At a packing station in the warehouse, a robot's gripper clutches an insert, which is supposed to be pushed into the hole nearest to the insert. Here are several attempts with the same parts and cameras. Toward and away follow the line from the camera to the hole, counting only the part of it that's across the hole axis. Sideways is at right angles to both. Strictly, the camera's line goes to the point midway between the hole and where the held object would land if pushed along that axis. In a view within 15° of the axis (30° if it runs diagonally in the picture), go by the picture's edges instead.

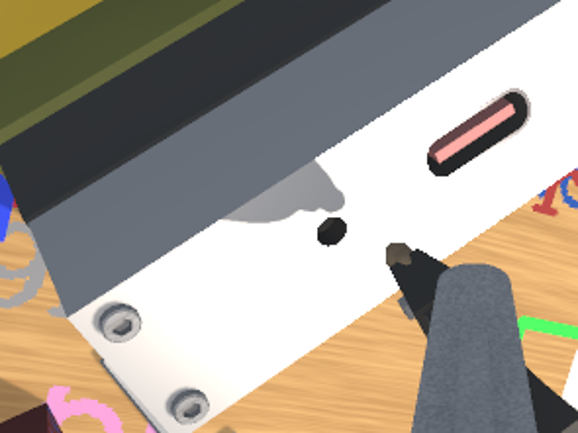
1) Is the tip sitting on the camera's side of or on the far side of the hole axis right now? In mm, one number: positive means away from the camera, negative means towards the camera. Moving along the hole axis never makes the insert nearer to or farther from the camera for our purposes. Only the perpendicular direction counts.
3.8
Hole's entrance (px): (331, 231)
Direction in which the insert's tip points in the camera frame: [-0.51, -0.50, 0.70]

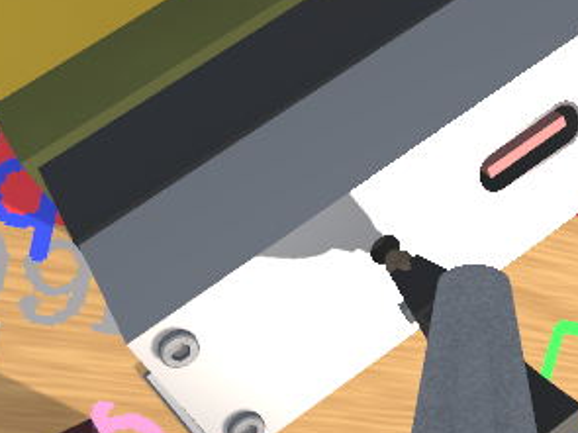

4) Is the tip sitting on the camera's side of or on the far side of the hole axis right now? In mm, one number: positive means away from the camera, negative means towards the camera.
0.0
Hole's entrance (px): (385, 250)
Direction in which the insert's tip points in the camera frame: [-0.51, -0.45, 0.73]

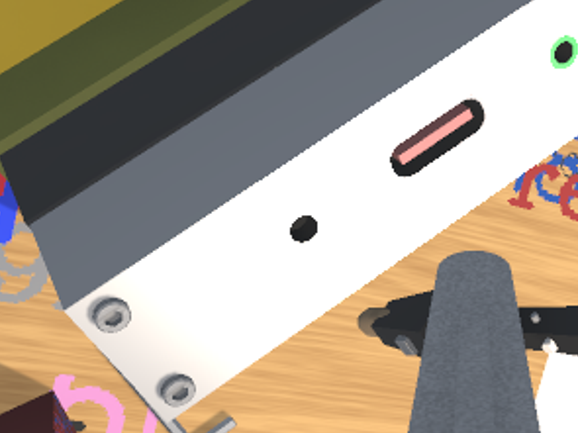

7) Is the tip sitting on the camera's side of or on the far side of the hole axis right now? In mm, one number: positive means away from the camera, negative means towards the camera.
0.7
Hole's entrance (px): (304, 229)
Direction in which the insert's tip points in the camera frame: [-0.75, 0.01, 0.66]

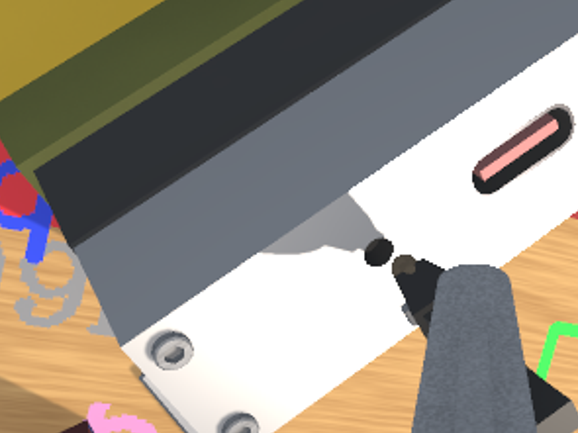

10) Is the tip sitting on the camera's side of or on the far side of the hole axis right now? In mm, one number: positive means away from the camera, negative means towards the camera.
1.8
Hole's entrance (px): (378, 252)
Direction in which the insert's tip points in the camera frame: [-0.45, -0.42, 0.79]

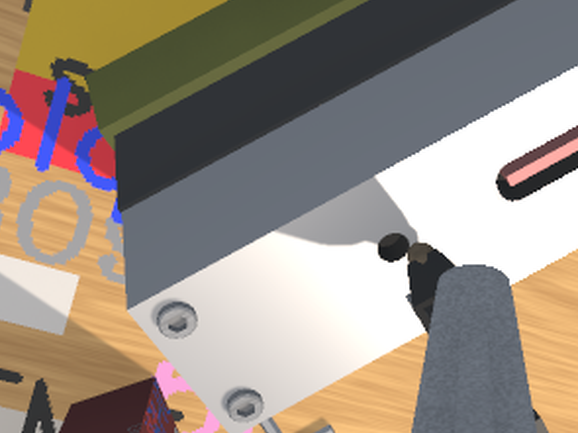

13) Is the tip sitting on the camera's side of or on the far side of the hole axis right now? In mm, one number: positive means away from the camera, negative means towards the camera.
1.5
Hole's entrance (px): (393, 247)
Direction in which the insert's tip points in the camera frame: [-0.31, -0.50, 0.81]
